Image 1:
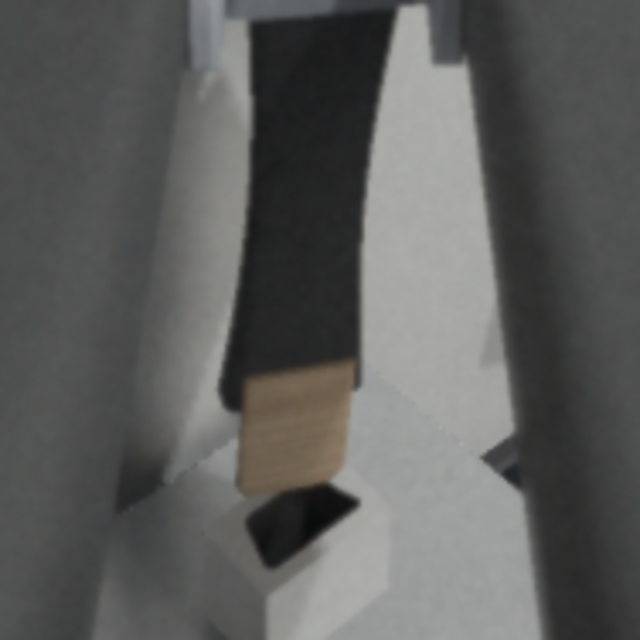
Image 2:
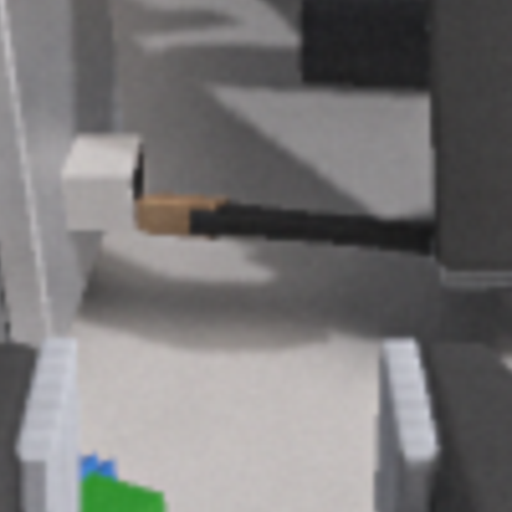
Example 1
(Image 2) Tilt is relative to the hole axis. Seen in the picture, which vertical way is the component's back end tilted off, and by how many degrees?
Down, 5°

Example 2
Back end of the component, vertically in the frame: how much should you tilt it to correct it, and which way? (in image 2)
5°, up

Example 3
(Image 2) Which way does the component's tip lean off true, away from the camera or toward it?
Away

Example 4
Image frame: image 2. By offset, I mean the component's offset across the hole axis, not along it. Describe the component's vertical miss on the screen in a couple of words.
Too far down

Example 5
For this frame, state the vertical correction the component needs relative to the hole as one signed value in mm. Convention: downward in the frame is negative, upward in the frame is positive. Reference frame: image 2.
+4.1 mm
